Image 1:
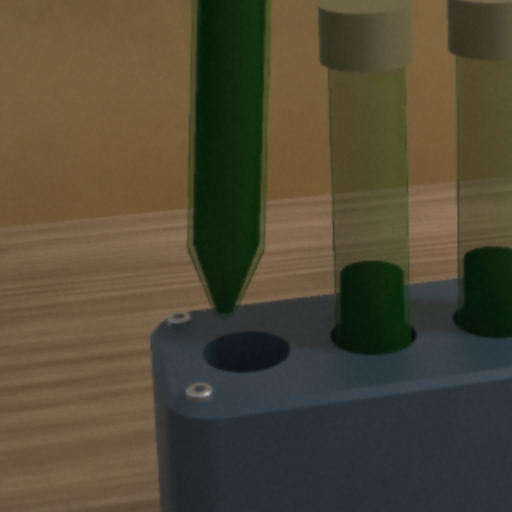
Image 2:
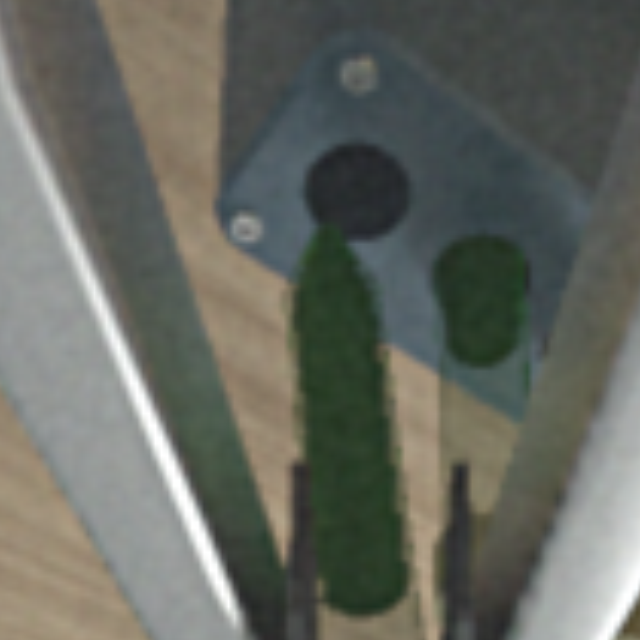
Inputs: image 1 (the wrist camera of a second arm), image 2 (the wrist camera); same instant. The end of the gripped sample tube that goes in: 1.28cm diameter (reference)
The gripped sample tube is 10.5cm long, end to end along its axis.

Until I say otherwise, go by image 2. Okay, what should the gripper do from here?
Tilt the gripped sample tube's tail end 5.3 degrees left, pivoting on its tip. Move the gripped sample tube 4 mm right. Then guide it straight in.
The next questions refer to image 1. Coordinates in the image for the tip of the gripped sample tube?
[224, 315]
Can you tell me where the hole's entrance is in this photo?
[246, 351]
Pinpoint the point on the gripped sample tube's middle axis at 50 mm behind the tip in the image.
[231, 15]
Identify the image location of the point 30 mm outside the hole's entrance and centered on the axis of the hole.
[238, 182]
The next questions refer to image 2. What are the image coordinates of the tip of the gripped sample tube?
[325, 233]
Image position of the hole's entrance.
[357, 194]
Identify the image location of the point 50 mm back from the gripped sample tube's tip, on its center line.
[358, 536]
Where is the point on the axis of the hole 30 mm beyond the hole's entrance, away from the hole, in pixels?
[356, 363]
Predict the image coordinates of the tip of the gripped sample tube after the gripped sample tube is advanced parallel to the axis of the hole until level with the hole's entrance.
[325, 190]
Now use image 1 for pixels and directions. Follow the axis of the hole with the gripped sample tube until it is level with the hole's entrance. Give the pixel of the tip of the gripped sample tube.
[226, 359]
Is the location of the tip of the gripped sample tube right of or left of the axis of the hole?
Left
